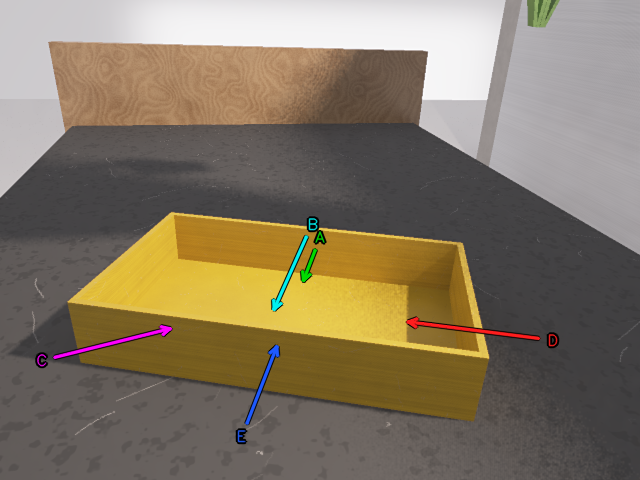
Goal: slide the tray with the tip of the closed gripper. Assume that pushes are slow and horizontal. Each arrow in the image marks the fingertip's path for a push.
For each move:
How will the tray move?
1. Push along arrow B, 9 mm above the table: It slides, and turns counterclockwise by about 20° (seen from above).
